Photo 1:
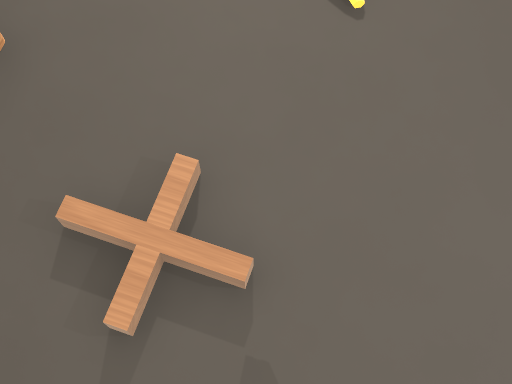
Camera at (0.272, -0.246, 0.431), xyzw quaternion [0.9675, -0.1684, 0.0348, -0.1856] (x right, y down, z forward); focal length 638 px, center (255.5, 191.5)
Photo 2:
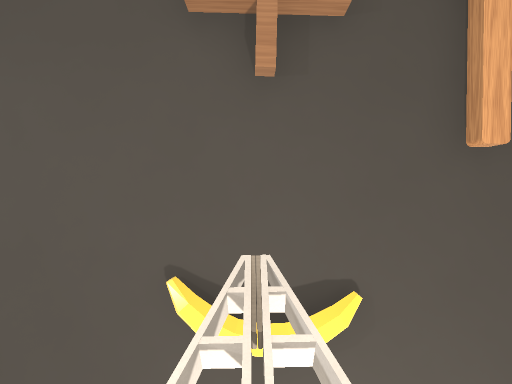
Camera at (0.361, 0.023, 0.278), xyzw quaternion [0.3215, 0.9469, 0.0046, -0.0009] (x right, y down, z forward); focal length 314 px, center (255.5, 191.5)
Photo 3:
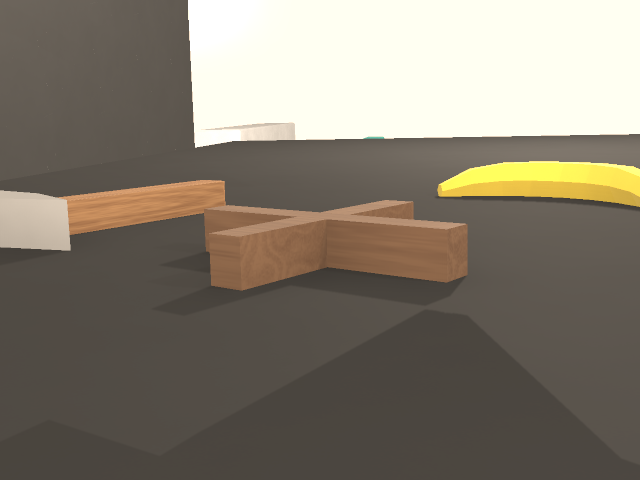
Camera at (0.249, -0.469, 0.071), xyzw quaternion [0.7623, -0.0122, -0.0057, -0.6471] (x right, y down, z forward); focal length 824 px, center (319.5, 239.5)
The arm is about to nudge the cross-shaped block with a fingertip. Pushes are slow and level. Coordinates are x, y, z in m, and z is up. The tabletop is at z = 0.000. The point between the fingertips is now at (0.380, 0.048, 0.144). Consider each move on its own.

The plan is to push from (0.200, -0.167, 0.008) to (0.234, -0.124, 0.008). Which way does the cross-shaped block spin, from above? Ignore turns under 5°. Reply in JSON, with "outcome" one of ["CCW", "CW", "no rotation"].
{"outcome": "no rotation"}

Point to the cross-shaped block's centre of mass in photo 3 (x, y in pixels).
(323, 239)

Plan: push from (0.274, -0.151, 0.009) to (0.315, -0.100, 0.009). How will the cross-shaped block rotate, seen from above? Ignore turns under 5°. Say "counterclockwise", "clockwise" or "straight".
counterclockwise

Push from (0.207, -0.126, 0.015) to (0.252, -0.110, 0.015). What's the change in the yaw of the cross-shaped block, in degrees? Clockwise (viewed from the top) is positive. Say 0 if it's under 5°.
-17

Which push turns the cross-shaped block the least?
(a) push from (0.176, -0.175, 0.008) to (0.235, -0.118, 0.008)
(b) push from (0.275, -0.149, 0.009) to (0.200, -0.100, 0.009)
(a)

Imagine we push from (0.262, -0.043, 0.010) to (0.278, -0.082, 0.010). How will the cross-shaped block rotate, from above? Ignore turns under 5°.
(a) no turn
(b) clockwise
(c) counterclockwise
b

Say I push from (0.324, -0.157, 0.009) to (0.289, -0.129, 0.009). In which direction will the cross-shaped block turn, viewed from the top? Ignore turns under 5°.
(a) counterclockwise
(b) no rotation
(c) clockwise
b

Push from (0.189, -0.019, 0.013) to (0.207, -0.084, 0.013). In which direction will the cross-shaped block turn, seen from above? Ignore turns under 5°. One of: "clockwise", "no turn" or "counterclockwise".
counterclockwise

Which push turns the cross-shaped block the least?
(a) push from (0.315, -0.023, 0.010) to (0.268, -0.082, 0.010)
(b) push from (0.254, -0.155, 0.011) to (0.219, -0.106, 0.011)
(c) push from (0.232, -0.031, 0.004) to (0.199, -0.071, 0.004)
(a)

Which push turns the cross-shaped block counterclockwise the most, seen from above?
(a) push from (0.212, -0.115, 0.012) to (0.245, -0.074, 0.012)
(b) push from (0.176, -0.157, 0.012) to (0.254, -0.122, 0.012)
(b)
